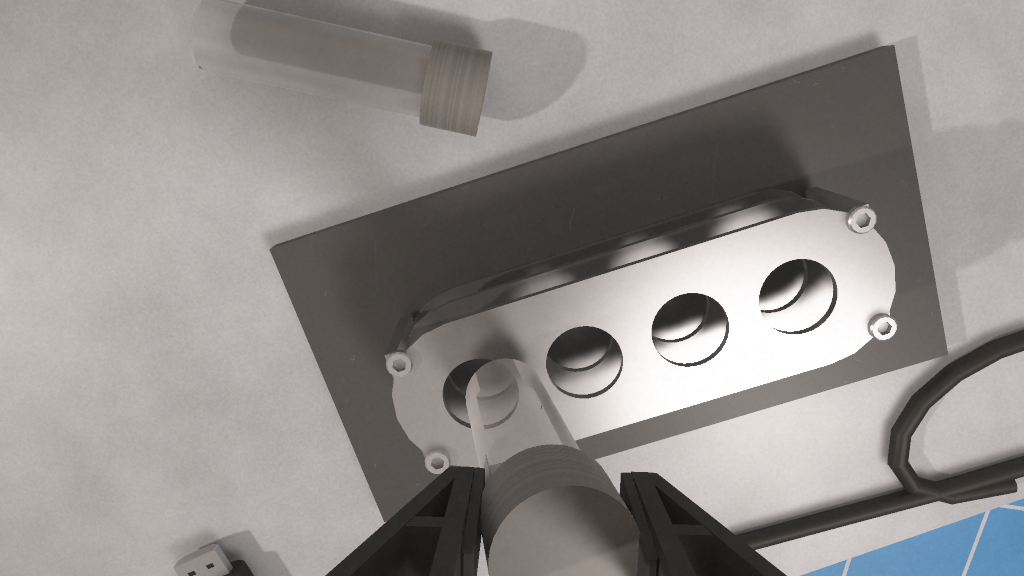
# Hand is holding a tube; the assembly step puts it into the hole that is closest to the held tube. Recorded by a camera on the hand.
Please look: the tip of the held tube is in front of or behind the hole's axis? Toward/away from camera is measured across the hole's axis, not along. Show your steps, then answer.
Tip at (504, 394), hole at (480, 394)
Gap along the axis ≈ 7.7 mm
Pushed straight in, it lands at (503, 381)
Its miss has a component of 13.9 px toward the viewer
Scale that way ≈ 4.05 px/mm
Offset = 13.9 / 4.05 = 3.4 mm
=> In front
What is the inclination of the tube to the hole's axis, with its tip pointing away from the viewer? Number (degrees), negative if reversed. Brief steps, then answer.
Tip at (504, 394)
50 mm back along its center line: (543, 498)
If it were straight, that would be at (506, 526)
The difference has a component of 27.1 px toward the viewer
At about 5.77 px/mm, that's 27.1 / 5.77 = 4.7 mm
Its rear end leans asin(4.7 / 50) = 5° that way, so its tip points away from the viewer
=> +5
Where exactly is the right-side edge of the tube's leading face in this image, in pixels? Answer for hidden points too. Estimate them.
(538, 394)
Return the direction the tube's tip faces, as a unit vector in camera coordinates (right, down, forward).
[-0.13, -0.17, 0.98]
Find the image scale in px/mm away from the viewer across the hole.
4.0
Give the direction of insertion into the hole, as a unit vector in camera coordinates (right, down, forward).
[-0.02, -0.27, 0.96]
